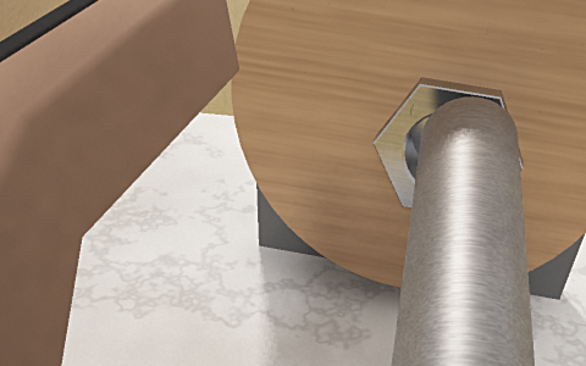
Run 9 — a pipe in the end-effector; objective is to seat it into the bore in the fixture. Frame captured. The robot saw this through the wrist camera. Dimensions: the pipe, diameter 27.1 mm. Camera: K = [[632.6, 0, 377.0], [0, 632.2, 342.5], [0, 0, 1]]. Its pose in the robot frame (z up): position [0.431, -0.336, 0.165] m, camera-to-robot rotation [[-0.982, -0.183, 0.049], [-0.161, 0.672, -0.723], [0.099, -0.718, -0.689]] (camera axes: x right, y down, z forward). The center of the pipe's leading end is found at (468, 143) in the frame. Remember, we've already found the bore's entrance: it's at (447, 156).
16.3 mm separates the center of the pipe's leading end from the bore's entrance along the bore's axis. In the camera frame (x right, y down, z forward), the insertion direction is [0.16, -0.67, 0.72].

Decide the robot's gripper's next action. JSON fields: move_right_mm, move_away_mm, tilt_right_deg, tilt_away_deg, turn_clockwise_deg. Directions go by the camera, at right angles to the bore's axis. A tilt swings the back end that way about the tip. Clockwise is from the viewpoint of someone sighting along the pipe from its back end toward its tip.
{"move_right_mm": -5.6, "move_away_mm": 12.9, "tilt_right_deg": -3, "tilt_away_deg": -4, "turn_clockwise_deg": 0}
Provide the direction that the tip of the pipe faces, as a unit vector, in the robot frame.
[0.06, -1.00, 0.07]
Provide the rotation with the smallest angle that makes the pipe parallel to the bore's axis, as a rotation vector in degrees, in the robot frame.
[4, 0, -3]
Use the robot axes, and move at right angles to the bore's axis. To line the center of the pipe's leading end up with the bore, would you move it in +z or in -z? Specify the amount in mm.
-z, 13.1 mm
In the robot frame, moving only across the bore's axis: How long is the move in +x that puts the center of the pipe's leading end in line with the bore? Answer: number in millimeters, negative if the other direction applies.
5.0
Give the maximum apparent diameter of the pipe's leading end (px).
97 px
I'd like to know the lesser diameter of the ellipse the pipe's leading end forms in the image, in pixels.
87 px
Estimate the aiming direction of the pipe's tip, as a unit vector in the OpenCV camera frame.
[0.11, -0.73, 0.68]
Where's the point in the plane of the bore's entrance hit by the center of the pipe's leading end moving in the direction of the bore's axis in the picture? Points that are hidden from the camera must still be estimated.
(471, 119)
